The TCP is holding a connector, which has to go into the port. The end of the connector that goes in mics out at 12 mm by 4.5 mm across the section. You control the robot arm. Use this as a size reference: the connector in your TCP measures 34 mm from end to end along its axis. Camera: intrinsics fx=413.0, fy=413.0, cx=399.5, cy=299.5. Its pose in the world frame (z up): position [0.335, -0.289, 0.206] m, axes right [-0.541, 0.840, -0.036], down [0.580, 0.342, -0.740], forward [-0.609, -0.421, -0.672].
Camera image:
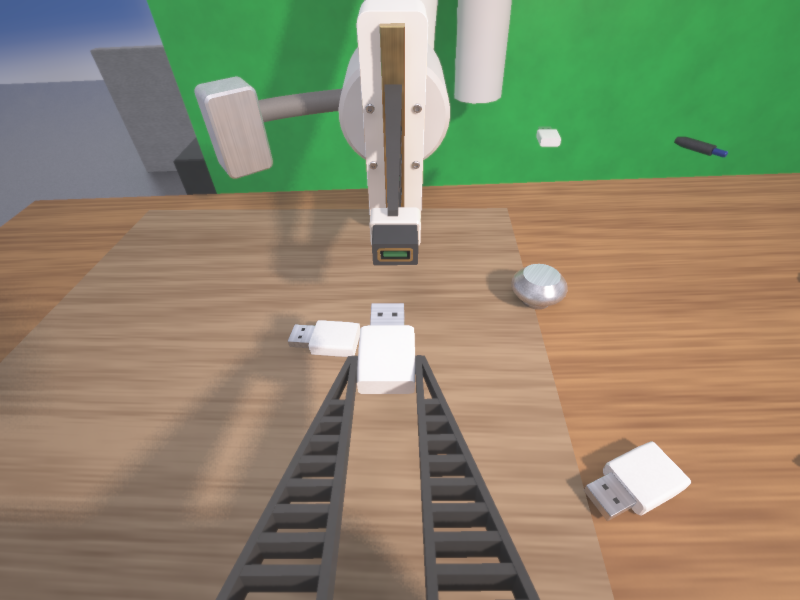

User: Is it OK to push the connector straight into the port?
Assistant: Not yet. Shift the connector 2.6 mm right and 2.2 mm towards the camera. Then push it straight in.
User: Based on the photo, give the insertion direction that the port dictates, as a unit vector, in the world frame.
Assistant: [-0.84, -0.54, 0.07]
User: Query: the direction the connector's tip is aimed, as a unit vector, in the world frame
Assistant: [-0.84, -0.54, 0.07]
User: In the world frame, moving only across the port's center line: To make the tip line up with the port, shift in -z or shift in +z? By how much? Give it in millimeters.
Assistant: +z, 2.0 mm
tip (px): [387, 307]
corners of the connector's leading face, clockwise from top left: [371, 302], [404, 302], [404, 310], [371, 311]
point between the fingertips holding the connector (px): [386, 360]
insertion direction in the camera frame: [0.00, -0.73, 0.69]
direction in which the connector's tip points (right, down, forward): [0.00, -0.73, 0.69]
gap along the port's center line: 27.1 mm
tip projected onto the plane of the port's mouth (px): [388, 258]
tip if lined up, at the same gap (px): [395, 303]
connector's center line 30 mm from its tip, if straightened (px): [386, 376]
